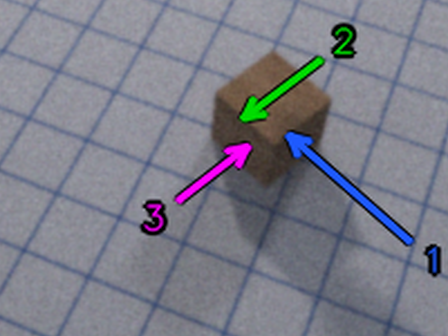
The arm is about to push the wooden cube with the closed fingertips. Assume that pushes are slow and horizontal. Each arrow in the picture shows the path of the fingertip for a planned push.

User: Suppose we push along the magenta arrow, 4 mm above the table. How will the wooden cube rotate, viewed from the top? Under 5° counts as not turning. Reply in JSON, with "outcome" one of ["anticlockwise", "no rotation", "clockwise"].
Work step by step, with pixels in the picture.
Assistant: The push goes from (179, 199) to (247, 147).
In the picture, it goes mostly right.
The center of mass is at (269, 118). Projected to the push's height, it's at (267, 131).
The push's line passes through the center of mass.
Pushing right, through the center of mass, slides it with almost no turn.
Answer: {"outcome": "no rotation"}
